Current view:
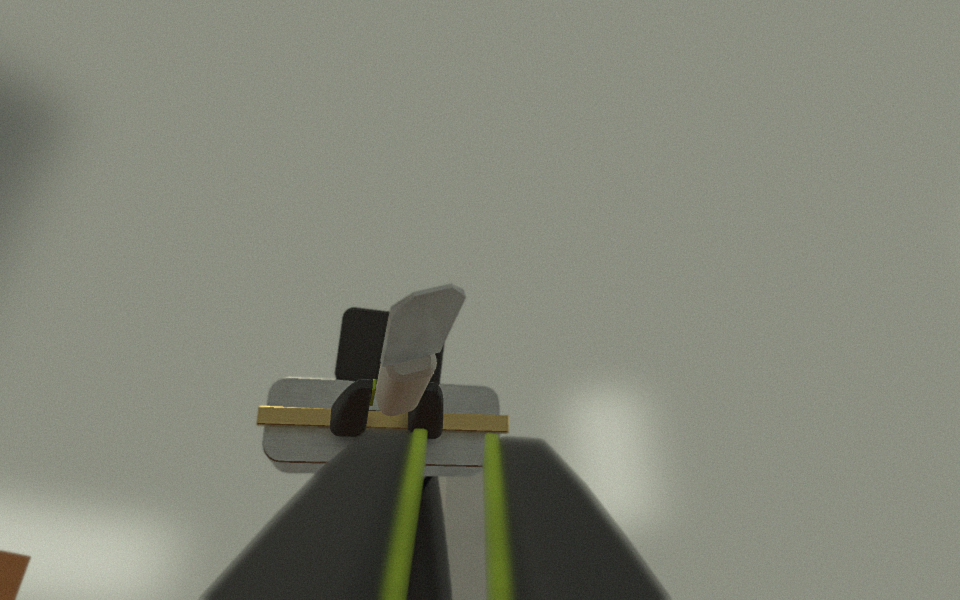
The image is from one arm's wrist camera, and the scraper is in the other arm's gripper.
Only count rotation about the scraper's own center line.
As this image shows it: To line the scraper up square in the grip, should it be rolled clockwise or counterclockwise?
Clockwise
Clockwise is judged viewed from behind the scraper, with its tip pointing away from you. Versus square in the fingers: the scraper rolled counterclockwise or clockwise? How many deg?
18 degrees clockwise
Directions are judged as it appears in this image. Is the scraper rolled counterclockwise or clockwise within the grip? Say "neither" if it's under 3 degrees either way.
Counterclockwise
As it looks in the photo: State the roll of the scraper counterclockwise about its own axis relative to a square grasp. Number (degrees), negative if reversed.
18
